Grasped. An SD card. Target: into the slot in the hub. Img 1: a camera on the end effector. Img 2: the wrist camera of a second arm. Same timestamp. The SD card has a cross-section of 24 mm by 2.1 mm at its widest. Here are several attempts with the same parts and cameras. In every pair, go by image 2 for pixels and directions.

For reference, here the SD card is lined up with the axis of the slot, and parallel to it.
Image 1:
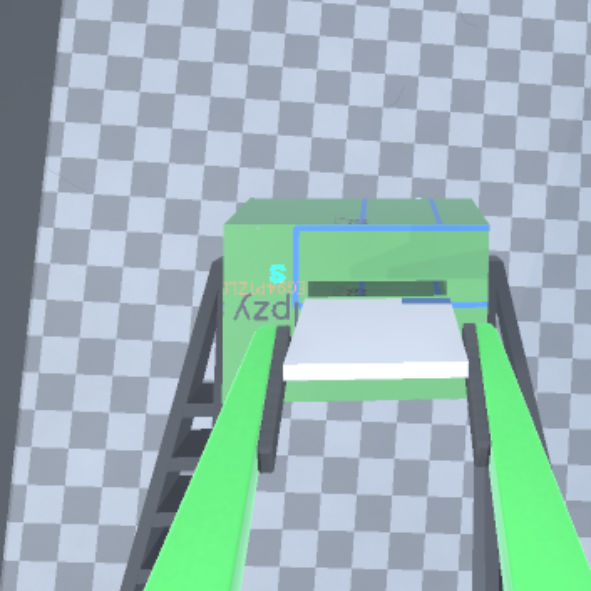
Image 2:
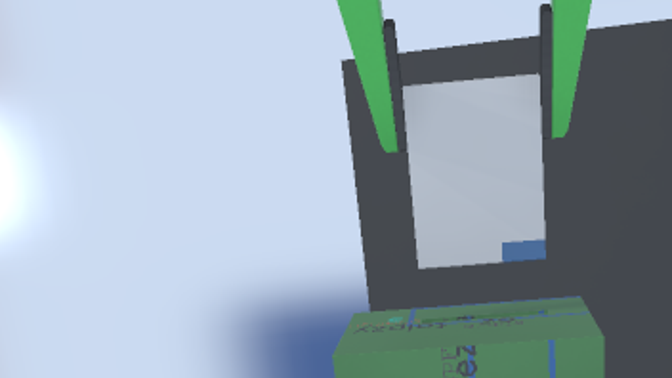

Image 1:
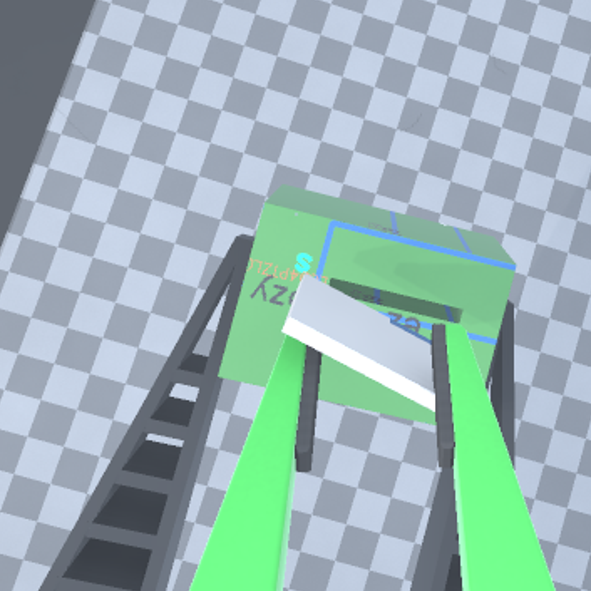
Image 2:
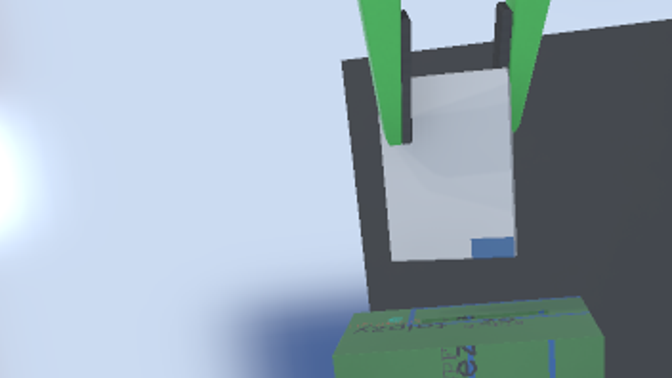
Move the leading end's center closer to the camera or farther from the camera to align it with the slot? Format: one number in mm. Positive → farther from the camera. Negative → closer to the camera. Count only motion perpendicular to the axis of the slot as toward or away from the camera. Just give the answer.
0
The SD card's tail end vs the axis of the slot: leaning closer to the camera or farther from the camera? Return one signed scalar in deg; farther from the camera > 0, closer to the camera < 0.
2
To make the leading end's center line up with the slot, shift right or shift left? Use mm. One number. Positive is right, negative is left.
5
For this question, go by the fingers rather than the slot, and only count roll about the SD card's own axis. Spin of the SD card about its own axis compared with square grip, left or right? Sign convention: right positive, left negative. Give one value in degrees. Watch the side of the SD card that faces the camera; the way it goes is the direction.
-29
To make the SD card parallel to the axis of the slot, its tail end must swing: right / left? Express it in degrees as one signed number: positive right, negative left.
0
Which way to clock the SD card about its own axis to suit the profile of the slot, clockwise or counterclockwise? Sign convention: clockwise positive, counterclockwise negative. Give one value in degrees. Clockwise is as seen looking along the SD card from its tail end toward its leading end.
-15
